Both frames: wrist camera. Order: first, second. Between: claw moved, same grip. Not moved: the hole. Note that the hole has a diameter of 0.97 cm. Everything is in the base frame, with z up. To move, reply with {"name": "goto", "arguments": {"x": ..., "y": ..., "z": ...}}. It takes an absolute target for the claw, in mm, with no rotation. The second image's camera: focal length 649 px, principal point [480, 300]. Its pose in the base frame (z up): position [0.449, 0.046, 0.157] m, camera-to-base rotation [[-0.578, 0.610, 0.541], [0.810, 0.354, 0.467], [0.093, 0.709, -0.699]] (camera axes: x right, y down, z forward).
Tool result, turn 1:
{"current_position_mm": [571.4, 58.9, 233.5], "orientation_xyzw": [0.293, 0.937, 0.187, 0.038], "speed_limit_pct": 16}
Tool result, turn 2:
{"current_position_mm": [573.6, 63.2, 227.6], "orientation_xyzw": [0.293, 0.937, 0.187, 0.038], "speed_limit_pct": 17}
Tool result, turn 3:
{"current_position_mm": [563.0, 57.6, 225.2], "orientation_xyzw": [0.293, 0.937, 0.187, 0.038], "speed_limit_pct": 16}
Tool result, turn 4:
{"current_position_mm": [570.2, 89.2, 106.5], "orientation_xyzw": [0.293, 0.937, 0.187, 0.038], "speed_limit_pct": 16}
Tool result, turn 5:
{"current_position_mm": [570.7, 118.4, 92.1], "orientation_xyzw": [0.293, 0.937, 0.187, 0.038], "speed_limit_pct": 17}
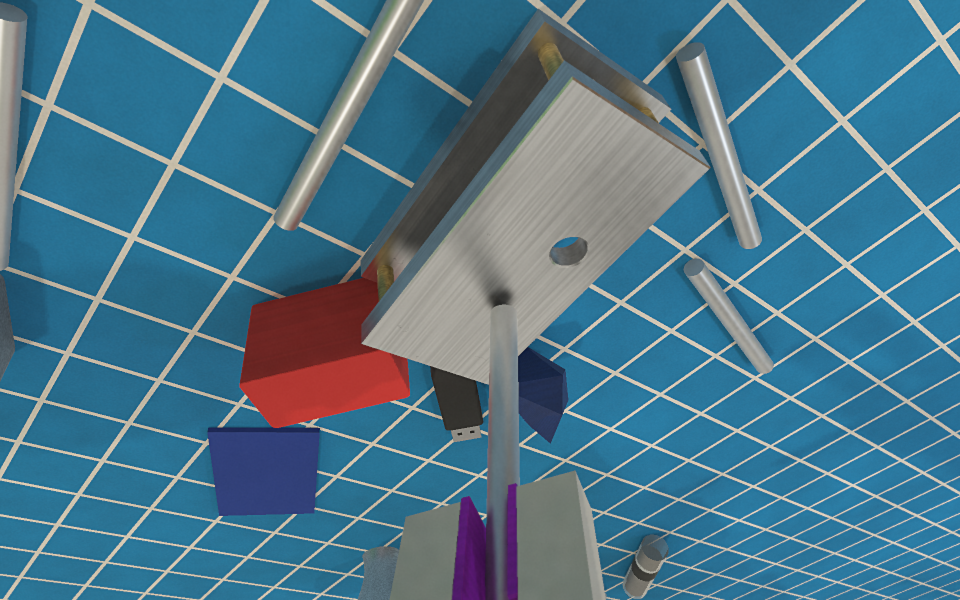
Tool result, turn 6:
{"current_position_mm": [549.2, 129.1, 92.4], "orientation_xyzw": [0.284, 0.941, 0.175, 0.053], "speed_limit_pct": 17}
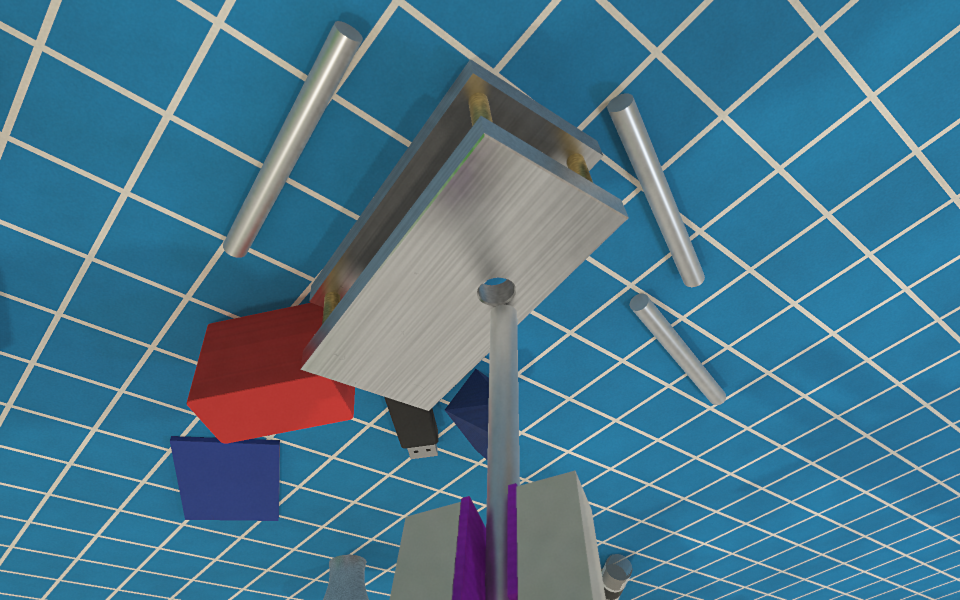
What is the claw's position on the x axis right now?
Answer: 549.2 mm
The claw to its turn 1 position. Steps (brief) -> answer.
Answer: Now at [549.2, 129.1, 92.4]
Move by [22.2, -70.2, 141.1]
x: 549.2 + 22.2 = 571.4
y: 129.1 - 70.2 = 58.9
z: 92.4 + 141.1 = 233.5
So: {"name": "goto", "arguments": {"x": 571.4, "y": 58.9, "z": 233.5}}
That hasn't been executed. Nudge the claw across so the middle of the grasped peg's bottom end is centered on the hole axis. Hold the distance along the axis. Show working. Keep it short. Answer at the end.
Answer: Now at [549.2, 129.1, 92.4]
Move by [-3.6, -4.8, 0.0]
x: 549.2 - 3.6 = 545.6
y: 129.1 - 4.8 = 124.3
z: 92.4 + 0.0 = 92.4
So: {"name": "goto", "arguments": {"x": 545.6, "y": 124.3, "z": 92.4}}
